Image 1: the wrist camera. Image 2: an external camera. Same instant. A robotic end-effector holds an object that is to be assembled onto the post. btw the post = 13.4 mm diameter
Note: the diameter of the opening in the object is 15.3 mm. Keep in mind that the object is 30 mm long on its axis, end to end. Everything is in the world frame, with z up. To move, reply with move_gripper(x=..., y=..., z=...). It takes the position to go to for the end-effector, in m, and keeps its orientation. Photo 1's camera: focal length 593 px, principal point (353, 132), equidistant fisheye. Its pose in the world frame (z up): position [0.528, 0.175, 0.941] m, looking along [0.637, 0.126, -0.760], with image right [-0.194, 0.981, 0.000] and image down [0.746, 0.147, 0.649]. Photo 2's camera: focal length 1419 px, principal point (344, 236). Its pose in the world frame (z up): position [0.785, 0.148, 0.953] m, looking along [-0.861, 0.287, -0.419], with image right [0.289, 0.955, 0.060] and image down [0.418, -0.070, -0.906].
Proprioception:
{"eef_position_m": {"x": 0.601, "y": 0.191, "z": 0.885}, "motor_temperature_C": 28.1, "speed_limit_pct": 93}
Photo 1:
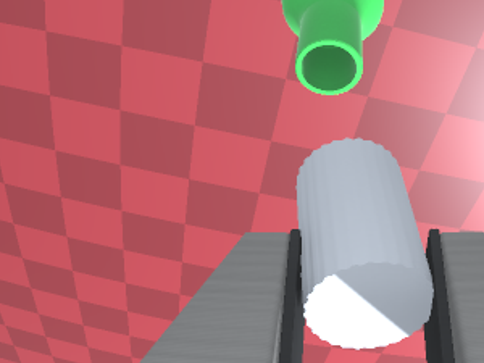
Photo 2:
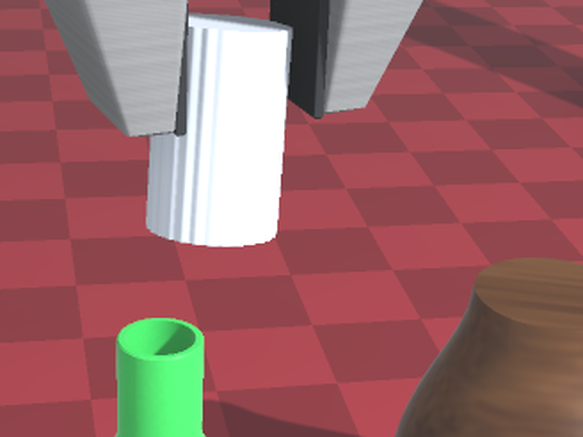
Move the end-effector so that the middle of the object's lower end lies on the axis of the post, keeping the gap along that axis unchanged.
move_gripper(x=0.593, y=0.185, z=0.885)
